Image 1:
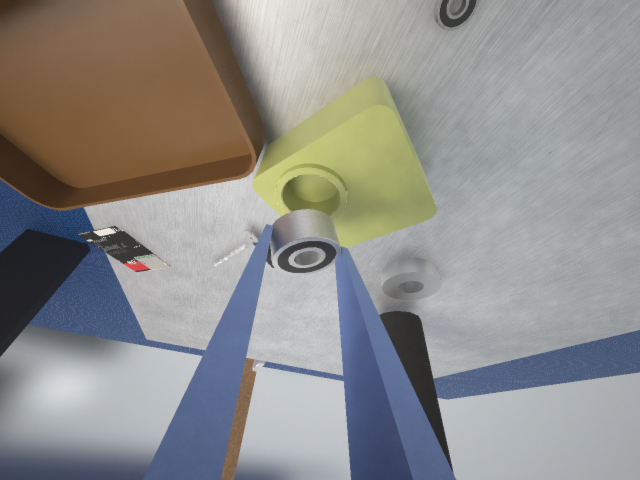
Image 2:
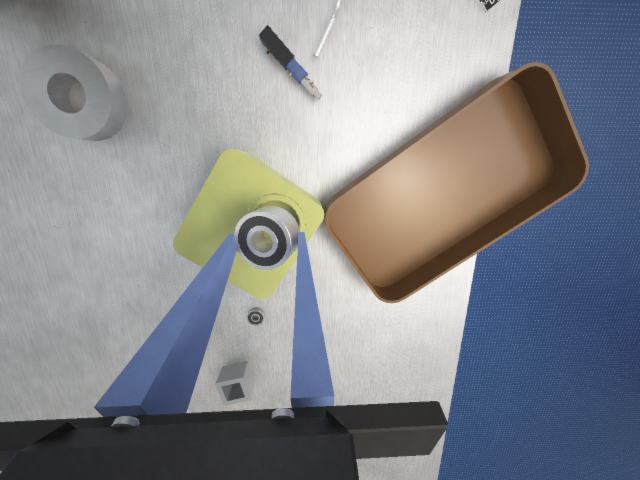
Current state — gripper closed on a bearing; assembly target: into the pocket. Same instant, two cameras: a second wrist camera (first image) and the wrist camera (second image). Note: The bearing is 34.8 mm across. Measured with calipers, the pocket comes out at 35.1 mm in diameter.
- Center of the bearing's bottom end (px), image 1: (302, 231)
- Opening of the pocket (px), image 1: (310, 199)
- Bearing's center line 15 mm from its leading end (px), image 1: (306, 254)
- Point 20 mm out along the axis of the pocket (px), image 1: (307, 222)
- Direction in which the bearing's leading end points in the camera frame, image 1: [-0.18, -0.79, 0.59]
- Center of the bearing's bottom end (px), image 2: (273, 233)
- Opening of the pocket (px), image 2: (275, 224)
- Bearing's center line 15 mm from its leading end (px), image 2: (263, 240)
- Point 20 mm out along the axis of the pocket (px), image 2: (271, 231)
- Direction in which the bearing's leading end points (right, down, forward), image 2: [0.23, -0.27, 0.93]
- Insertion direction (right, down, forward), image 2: [-0.04, -0.26, 0.97]
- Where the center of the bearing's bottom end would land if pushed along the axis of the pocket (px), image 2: (278, 224)
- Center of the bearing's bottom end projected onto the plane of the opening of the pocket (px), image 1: (307, 198)
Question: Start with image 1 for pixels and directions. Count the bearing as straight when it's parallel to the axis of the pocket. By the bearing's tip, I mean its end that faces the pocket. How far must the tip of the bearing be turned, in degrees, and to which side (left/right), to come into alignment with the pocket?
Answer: 15 degrees, right
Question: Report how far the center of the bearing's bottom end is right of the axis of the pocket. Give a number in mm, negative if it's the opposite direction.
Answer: -2.1
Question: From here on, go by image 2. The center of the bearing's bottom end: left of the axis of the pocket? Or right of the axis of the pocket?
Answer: Right
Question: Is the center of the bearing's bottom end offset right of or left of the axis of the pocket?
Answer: Right
